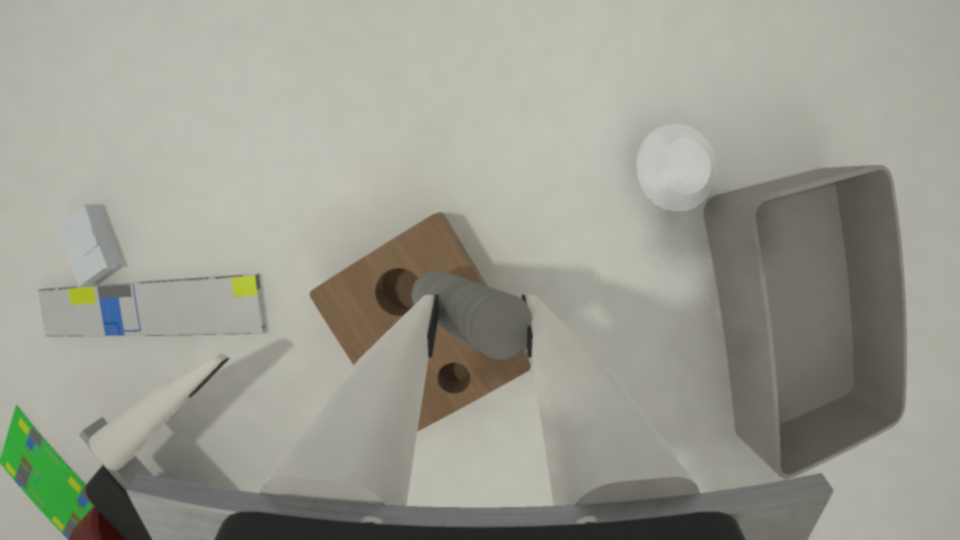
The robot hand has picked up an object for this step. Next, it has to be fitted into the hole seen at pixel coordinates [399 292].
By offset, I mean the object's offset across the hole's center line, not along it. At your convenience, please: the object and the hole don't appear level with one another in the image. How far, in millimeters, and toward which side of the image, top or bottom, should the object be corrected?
Toward the bottom, 4 mm

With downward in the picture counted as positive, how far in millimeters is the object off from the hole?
-4 mm

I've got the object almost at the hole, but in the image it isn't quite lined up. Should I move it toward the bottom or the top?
bottom

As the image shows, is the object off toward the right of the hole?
Yes

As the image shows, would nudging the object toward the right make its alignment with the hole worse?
Yes

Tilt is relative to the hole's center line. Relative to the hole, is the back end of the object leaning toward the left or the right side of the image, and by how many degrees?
Toward the right side, 23 degrees
